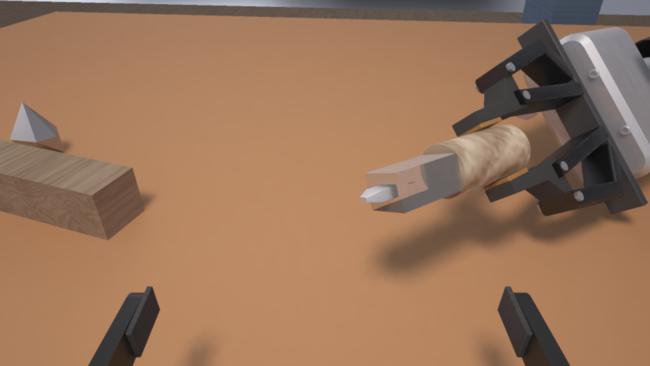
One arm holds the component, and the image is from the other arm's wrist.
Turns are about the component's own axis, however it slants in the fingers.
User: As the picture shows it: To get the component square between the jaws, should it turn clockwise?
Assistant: No
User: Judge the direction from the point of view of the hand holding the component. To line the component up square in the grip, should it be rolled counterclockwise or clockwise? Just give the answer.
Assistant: Clockwise
